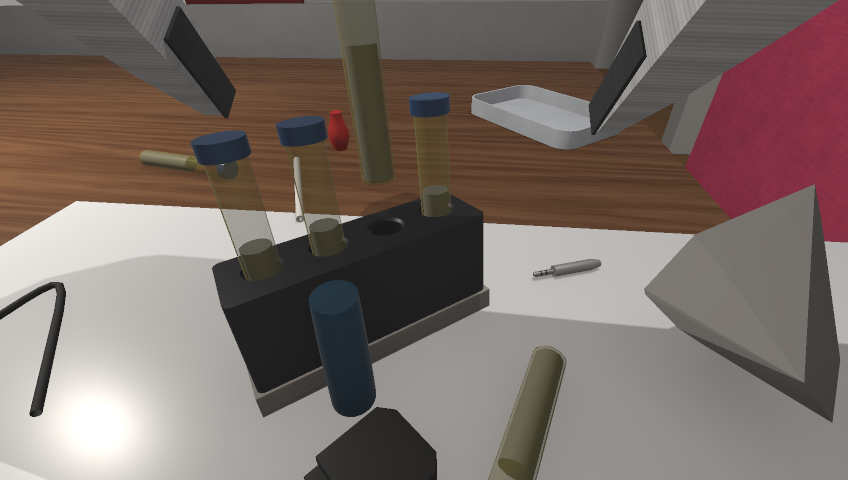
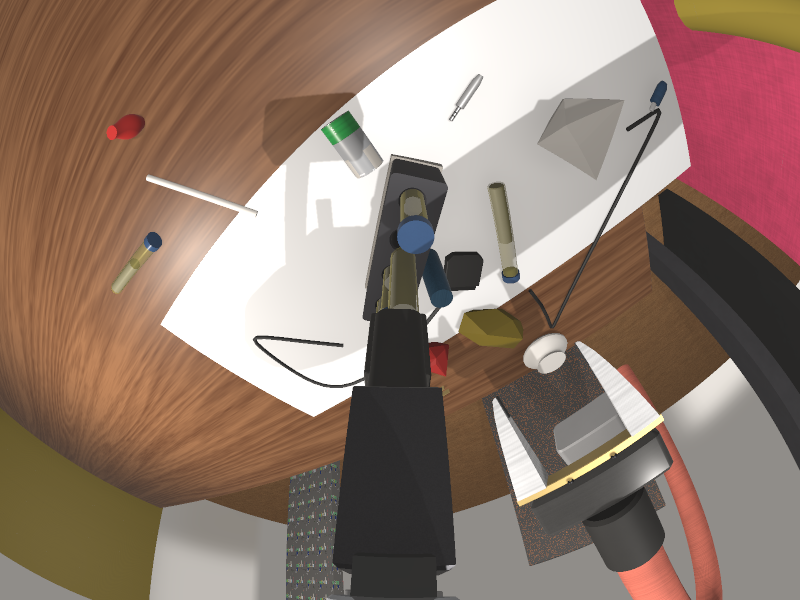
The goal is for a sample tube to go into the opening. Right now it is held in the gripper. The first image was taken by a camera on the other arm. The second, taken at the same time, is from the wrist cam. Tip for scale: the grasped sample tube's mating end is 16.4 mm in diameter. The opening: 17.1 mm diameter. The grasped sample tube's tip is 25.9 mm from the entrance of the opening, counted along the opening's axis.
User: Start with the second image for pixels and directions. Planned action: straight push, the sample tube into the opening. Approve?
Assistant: Yes. It's lined up and straight, so guide it straight in.
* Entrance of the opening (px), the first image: (385, 226)
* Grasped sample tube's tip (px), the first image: (379, 179)
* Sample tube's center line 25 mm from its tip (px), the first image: (372, 128)
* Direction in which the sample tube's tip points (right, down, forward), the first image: [0.08, 0.86, 0.50]
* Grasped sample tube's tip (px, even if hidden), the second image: (403, 257)
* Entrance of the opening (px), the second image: (402, 240)
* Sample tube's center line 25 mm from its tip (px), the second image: (403, 277)
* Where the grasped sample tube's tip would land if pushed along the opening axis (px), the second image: (402, 240)
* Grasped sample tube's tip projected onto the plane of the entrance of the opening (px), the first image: (385, 226)
